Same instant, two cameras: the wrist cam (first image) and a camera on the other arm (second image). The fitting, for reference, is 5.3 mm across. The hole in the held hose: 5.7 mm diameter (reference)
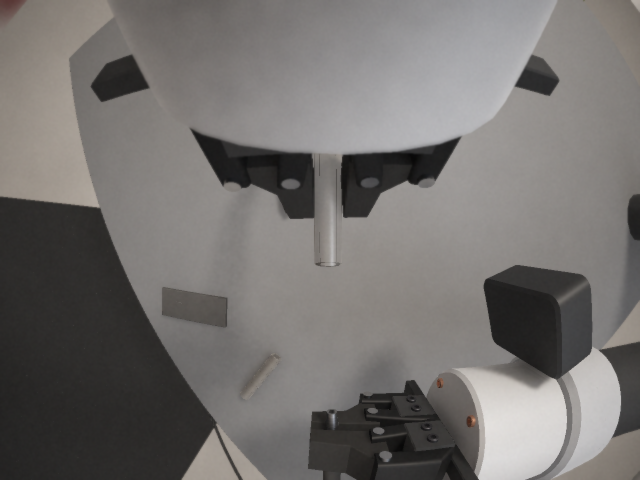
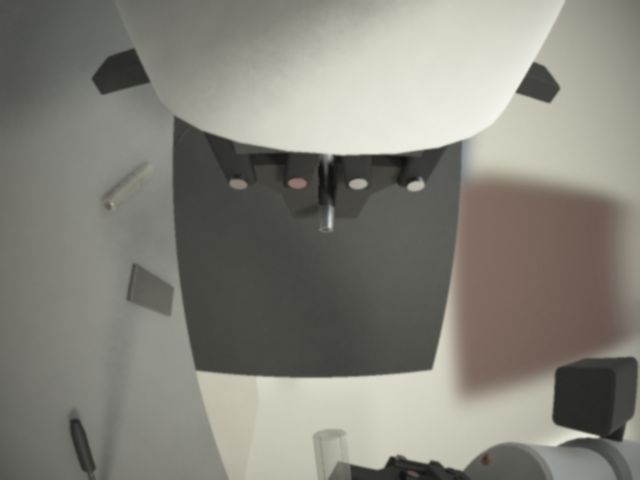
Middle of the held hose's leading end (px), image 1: (328, 264)
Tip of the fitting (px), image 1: (331, 411)
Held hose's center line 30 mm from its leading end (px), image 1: (327, 176)
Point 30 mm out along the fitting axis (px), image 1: (331, 344)
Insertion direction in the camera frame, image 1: [0.02, 1.00, 0.01]
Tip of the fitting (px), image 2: (325, 229)
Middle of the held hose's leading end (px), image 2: (329, 434)
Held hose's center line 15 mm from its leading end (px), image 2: (334, 476)
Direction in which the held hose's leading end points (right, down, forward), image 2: [-0.10, -0.95, 0.30]
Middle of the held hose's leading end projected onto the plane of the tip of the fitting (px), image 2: (329, 230)
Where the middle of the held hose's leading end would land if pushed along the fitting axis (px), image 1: (329, 413)
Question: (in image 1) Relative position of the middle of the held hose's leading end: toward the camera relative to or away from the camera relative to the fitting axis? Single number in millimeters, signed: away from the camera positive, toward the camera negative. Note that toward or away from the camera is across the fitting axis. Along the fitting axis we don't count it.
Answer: -1
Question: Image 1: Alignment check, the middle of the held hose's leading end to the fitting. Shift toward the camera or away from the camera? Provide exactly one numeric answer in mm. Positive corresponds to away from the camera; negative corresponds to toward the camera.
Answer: 1
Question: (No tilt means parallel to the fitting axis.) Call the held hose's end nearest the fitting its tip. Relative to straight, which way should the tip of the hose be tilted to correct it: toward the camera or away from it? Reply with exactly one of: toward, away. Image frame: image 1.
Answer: toward
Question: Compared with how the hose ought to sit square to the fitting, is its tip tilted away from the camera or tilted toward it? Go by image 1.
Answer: Away from the camera
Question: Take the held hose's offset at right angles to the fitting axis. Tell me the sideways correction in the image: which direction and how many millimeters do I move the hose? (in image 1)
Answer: Right, 1 mm
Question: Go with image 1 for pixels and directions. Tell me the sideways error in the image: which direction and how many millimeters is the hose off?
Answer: Left, 1 mm
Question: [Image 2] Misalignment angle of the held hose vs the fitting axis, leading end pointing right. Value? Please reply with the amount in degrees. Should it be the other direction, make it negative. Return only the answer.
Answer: -6
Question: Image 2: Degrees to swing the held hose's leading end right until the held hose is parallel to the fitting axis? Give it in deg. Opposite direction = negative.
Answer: 6
